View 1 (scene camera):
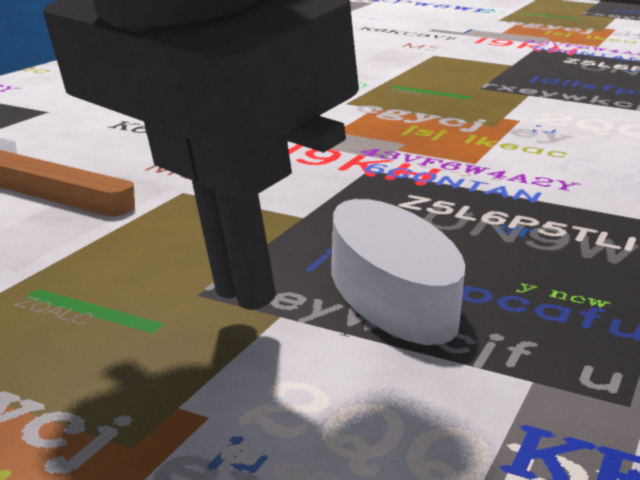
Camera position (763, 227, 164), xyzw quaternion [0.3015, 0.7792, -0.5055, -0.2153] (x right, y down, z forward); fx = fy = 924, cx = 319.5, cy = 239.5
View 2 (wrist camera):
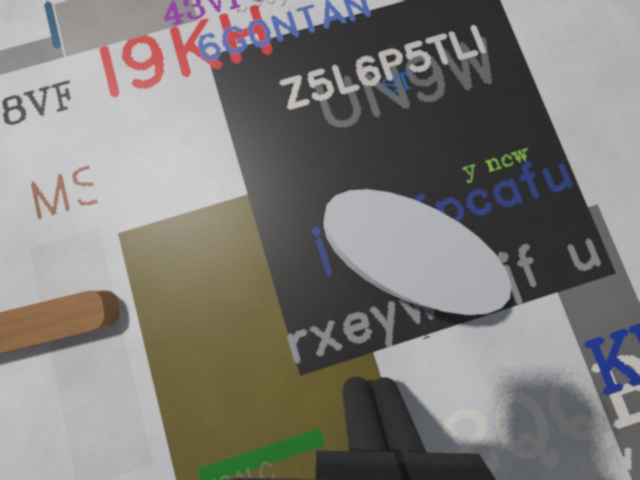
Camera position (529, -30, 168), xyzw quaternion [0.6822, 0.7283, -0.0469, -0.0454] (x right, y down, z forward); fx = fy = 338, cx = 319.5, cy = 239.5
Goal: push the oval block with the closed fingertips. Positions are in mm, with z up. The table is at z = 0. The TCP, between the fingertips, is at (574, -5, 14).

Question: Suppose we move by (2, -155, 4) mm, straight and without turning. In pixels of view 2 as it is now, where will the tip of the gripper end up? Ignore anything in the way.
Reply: (6, 375)

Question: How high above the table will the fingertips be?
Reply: 18 mm

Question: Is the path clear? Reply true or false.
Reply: true
